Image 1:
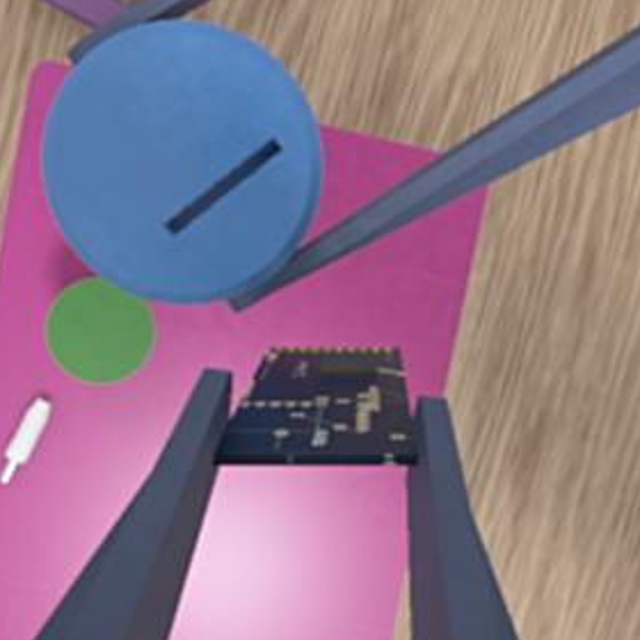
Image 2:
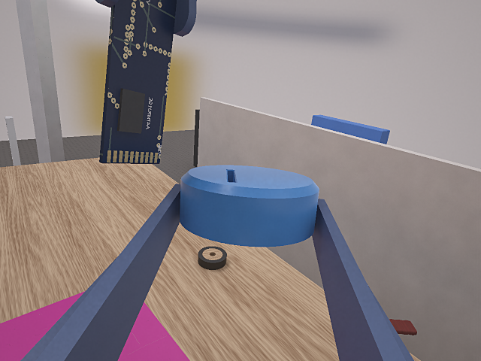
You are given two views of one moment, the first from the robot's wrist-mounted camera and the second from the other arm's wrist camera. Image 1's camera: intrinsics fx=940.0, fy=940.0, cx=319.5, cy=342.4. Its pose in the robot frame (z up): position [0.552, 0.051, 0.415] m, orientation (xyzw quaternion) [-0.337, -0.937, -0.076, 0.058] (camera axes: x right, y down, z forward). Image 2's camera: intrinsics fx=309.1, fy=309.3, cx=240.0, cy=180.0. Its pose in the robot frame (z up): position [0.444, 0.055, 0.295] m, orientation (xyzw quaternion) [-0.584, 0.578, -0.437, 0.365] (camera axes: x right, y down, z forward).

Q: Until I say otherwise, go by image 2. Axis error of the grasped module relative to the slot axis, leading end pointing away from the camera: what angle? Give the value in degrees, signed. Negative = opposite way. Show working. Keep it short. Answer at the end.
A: If it were straight, the grasped module would be seen about 81° from end-on
It's seen about 83° from end-on
Its back end leans 83 - 81 = 2° further from the camera, so its leading end points nearer to the camera
Answer: -2
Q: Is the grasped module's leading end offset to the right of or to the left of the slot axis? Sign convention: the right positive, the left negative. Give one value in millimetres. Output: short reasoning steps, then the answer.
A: Leading end at [132, 163], slot at [231, 175]
Gap along the axis ≈ 1.4 mm
Pushed straight in, it lands at [132, 167]
Its miss has a component of 99.4 px to the left
Scale that way ≈ 3.13 px/mm
Offset = 99.4 / 3.13 = 31.8 mm
Answer: -31.8
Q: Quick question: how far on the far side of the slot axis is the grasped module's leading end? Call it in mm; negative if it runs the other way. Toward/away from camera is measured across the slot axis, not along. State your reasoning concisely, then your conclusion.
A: Leading end at [132, 163], slot at [231, 175]
Gap along the axis ≈ 1.4 mm
Pushed straight in, it lands at [132, 167]
Its miss has a component of 3.4 px further from the camera
Scale that way ≈ 0.52 px/mm
Offset = 3.4 / 0.52 = 6.5 mm
Answer: 6.5
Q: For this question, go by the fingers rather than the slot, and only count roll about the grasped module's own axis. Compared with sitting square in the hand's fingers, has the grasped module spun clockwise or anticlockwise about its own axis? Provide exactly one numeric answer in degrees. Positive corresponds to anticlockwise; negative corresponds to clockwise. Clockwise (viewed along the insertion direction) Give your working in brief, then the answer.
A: Across its leading end, its midline runs from [100, 163] to [158, 163]
Square in the fingers, that would run from [98, 162] to [160, 164]
So it's rolled about 8° anticlockwise
Answer: 8
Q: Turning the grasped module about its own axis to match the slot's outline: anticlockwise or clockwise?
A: anticlockwise
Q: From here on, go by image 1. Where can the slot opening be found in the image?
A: [223, 187]
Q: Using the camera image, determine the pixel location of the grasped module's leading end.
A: [333, 352]
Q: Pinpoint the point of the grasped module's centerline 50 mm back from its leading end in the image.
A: [318, 439]
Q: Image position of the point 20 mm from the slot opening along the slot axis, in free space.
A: [213, 195]
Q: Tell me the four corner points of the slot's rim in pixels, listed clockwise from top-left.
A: [164, 225], [273, 137], [282, 149], [173, 236]
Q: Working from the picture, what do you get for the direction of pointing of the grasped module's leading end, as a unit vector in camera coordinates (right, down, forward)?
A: [0.05, -0.19, 0.98]
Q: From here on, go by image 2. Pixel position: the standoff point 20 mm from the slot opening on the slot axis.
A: [235, 112]
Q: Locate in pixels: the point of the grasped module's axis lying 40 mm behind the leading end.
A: [144, 34]
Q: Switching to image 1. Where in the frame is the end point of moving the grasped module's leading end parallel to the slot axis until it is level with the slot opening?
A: [333, 350]
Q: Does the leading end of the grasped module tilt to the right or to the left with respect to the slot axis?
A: right
